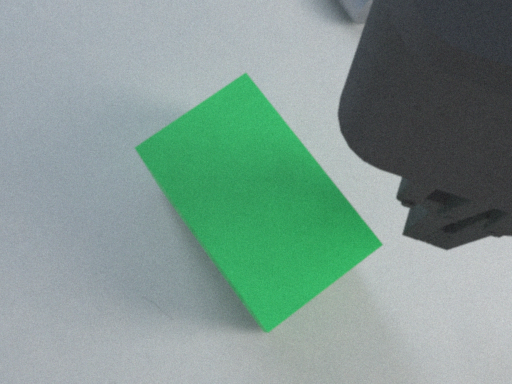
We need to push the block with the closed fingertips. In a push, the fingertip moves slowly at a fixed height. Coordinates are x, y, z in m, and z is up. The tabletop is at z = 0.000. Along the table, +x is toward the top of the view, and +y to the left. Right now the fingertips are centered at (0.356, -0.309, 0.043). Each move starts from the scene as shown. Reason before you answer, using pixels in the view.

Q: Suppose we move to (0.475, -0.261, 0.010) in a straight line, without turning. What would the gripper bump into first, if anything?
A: Path of the gripper's tip: (428, 227) to (305, 21)
Height above the table: 0.043 m to 0.010 m
Nothing is in the way.
Answer: Nothing

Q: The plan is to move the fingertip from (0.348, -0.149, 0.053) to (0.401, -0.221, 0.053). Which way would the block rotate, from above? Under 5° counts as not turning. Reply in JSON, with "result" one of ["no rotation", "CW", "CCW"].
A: Center of mass: (255, 212)
Path: (50, 240) to (225, 120)
Looking along the push, its line passes 0.037 m left of the center of mass.
Pushing on the left turns it clockwise.
Answer: {"result": "CW"}

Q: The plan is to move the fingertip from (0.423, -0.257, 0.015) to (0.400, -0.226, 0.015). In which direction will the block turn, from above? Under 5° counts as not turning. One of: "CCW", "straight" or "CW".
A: Center of mass: (255, 212)
Path: (299, 107) to (239, 150)
Looking along the push, its line passes 0.033 m right of the center of mass.
Pushing on the right turns it counterclockwise.
Answer: CCW

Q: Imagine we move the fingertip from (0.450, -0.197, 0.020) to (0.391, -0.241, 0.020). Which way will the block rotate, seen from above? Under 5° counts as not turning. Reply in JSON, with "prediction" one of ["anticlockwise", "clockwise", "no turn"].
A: Center of mass: (255, 212)
Path: (183, 53) to (269, 164)
Looking along the push, its line passes 0.021 m left of the center of mass.
Pushing on the left turns it clockwise.
Answer: {"prediction": "clockwise"}

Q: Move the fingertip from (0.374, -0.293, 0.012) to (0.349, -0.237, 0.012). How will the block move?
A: Center of mass: (255, 212)
Path: (374, 202) to (260, 252)
Looking along the push, its line passes 0.015 m left of the center of mass.
Pushing on the left turns it clockwise.
Answer: It slides, and turns clockwise by about 30° (seen from above).
